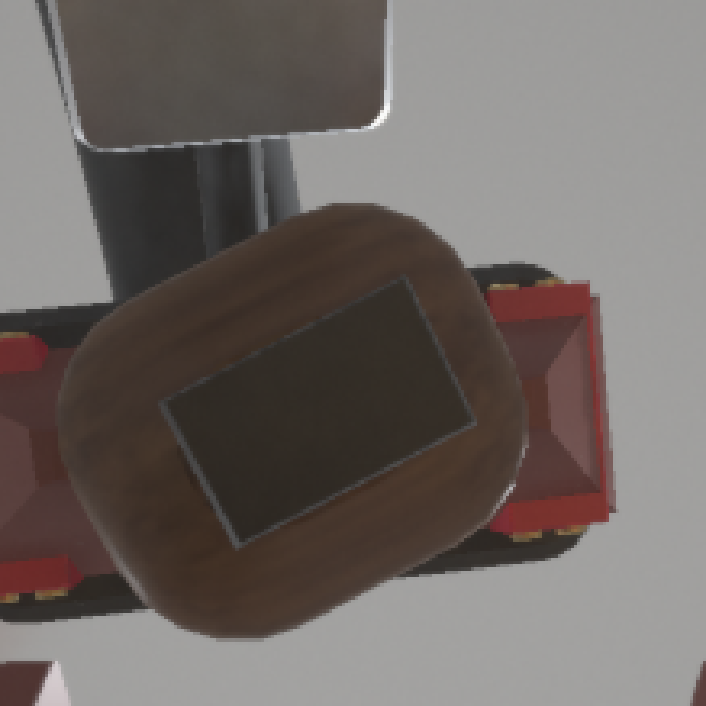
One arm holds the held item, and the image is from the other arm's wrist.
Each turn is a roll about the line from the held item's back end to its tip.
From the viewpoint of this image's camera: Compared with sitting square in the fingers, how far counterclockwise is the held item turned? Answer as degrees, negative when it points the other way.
21
